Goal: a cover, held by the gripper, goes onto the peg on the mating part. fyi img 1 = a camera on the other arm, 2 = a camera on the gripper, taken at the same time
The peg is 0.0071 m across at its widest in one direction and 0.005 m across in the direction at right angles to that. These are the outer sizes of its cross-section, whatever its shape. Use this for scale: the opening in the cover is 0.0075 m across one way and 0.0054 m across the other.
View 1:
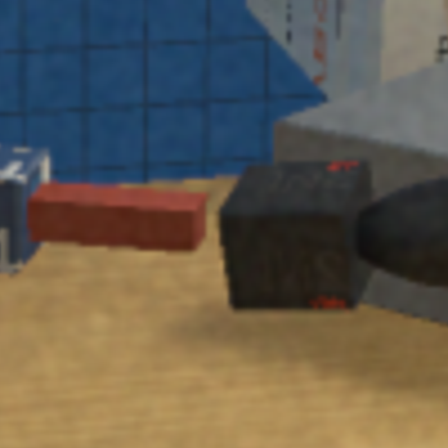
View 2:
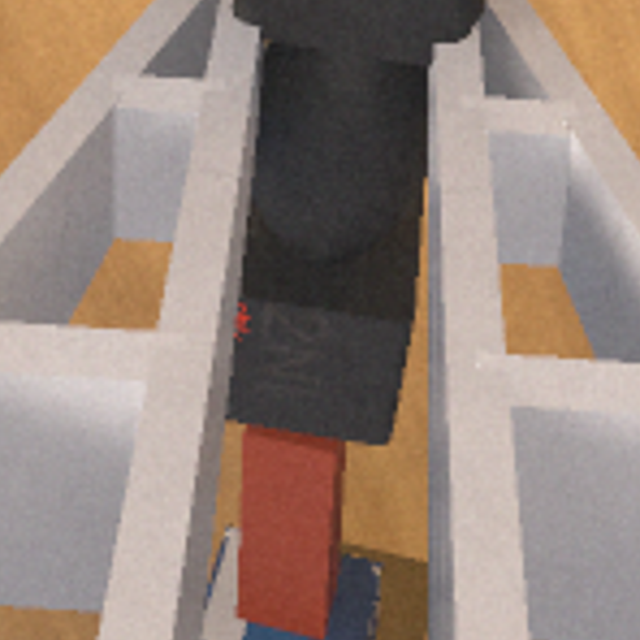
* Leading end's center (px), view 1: (239, 236)
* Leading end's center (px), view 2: (303, 358)
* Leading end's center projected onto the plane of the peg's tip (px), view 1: (200, 233)
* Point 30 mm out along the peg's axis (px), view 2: (313, 89)
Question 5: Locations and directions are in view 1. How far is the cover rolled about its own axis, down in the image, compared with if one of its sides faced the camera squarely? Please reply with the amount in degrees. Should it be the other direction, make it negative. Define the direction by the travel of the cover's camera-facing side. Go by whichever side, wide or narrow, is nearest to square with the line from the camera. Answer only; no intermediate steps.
25
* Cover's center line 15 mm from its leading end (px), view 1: (371, 233)
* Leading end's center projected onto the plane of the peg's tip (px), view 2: (300, 402)
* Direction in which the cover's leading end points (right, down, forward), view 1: [-0.93, 0.01, 0.37]
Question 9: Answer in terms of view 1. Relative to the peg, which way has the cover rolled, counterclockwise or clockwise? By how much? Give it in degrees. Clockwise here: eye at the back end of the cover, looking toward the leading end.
7° counterclockwise
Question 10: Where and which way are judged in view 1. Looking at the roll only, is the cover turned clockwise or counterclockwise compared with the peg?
Counterclockwise
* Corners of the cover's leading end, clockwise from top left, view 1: (248, 160), (262, 258), (230, 314), (214, 213)
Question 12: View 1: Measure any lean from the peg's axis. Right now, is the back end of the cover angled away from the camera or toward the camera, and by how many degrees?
Toward the camera, 7 degrees
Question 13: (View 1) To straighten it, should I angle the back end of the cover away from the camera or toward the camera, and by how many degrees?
Away from the camera, 7 degrees
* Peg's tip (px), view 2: (296, 415)
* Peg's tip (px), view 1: (200, 223)
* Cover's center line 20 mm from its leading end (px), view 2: (330, 174)
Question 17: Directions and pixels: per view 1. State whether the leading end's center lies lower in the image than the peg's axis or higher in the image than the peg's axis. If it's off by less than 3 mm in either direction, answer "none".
none
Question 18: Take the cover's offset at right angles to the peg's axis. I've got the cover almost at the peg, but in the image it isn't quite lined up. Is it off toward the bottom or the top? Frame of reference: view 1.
bottom
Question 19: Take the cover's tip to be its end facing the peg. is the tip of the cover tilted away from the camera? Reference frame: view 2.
yes
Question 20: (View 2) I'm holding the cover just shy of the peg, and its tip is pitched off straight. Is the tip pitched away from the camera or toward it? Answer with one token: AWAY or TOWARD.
AWAY
